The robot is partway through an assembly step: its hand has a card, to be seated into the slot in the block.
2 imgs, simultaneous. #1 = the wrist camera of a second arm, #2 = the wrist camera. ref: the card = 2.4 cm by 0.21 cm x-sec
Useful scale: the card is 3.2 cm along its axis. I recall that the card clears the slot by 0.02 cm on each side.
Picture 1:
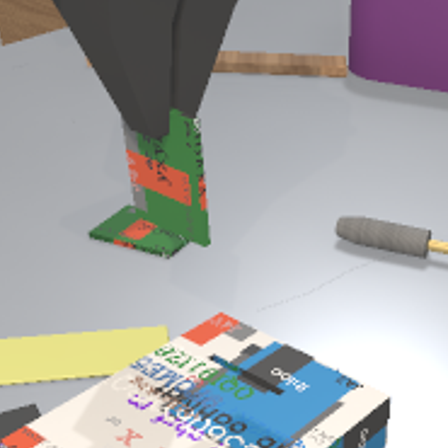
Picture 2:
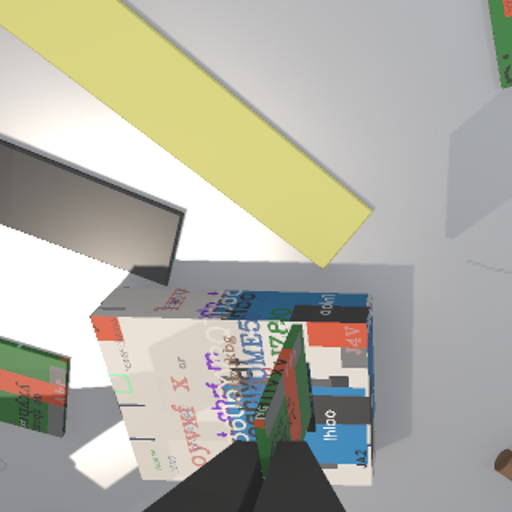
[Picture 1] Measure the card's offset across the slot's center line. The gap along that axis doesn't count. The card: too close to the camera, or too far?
Too far
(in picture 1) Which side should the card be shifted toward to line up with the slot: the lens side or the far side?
the lens side
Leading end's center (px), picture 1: (172, 230)
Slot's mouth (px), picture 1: (245, 374)
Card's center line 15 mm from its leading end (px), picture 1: (165, 174)
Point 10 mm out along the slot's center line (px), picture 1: (244, 341)
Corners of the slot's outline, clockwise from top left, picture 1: (206, 358), (213, 353), (285, 391), (278, 395)
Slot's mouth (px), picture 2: (308, 398)
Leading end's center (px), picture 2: (302, 371)
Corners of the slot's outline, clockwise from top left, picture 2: (299, 361), (309, 362), (316, 432), (307, 431)
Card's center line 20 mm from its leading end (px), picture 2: (282, 428)
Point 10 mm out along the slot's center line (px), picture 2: (302, 420)
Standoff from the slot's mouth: 28.1 mm
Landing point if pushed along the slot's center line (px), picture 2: (321, 309)
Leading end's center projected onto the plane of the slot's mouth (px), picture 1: (181, 324)
